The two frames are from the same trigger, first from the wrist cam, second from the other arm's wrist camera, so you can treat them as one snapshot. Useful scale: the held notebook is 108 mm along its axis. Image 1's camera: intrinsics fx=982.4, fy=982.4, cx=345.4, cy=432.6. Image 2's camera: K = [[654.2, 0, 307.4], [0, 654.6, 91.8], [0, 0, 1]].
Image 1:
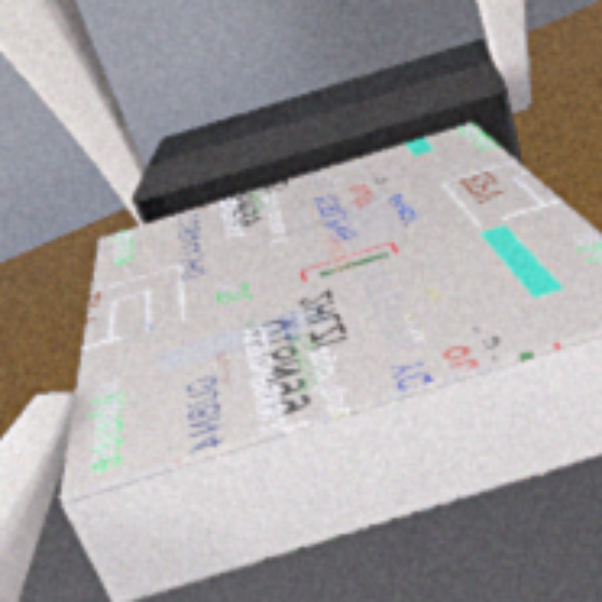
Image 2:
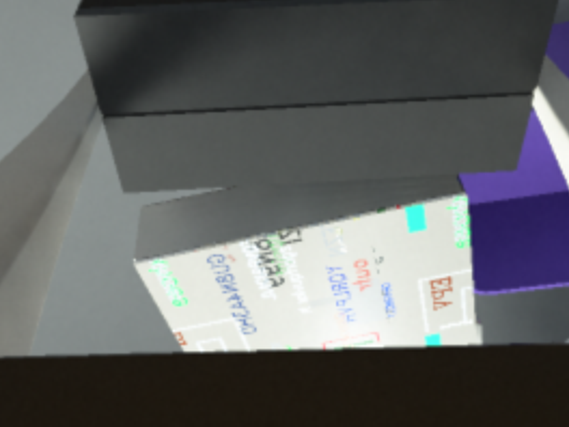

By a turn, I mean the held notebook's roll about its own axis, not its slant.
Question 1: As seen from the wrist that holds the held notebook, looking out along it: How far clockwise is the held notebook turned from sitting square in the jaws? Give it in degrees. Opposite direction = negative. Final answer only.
-13

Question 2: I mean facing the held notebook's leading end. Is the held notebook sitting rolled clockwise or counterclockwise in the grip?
clockwise
